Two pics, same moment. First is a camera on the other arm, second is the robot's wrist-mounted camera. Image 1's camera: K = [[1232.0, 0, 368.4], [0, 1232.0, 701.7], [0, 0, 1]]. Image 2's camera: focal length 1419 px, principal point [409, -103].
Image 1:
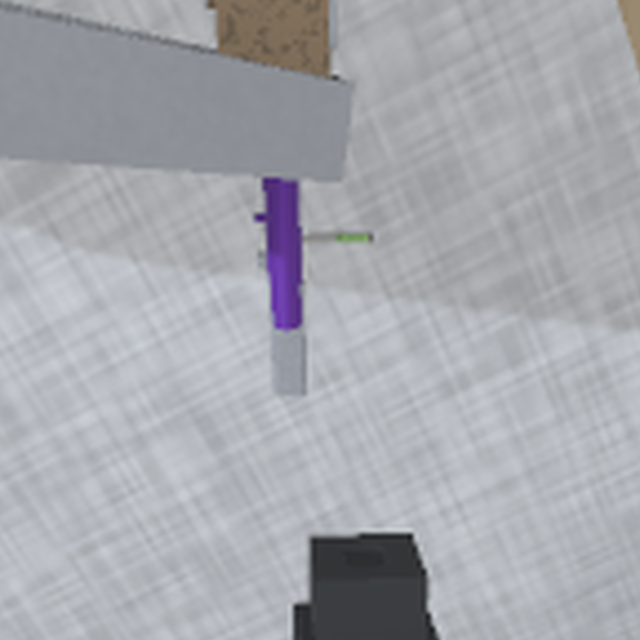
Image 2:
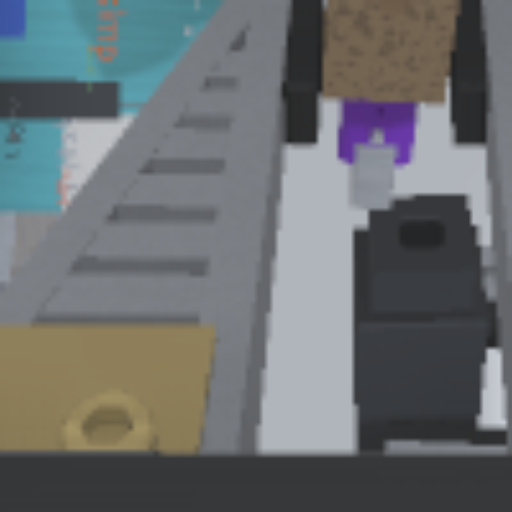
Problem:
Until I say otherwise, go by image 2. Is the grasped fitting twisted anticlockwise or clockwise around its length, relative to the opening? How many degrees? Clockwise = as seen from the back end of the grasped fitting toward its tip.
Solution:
Can't tell exactly from this view: somewhere between 25° clockwise and 8° anticlockwise. A closer look or another angle would help.

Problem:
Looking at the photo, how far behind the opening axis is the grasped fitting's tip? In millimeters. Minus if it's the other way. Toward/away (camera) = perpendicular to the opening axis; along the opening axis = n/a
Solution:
-6

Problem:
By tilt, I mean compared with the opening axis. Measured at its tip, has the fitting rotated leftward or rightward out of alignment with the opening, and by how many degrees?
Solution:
Leftward, 3°

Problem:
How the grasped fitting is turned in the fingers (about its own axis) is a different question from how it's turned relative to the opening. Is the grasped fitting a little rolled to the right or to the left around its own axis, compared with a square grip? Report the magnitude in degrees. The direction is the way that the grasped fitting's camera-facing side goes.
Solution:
Hard to tell from this view: somewhere between 25° left and 7° right. I'd look again from closer, or from another side.

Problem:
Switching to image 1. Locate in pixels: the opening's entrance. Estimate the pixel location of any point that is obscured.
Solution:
[365, 555]

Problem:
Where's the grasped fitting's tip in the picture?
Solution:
[290, 389]

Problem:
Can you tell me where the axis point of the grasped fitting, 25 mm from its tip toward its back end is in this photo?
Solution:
[274, 41]

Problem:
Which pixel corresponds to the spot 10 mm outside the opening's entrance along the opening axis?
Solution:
[365, 436]

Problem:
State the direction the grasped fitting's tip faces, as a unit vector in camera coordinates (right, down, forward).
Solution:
[0.01, 0.85, 0.52]

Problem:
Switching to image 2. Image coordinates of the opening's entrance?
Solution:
[421, 232]

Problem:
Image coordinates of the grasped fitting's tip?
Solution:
[370, 197]

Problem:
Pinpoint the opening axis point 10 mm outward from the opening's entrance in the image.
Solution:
[424, 165]

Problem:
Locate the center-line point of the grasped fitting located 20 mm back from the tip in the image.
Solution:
[385, 40]

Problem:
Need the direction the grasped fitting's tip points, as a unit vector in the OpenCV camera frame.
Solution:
[-0.08, 0.76, 0.64]

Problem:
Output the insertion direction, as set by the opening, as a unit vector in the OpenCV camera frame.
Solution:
[-0.02, 0.77, 0.64]

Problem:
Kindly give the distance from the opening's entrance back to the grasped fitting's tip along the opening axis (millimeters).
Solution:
13 mm

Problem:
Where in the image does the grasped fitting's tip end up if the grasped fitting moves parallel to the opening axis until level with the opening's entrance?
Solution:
[369, 282]

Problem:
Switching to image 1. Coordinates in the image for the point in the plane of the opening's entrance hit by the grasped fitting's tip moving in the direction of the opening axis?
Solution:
[295, 535]
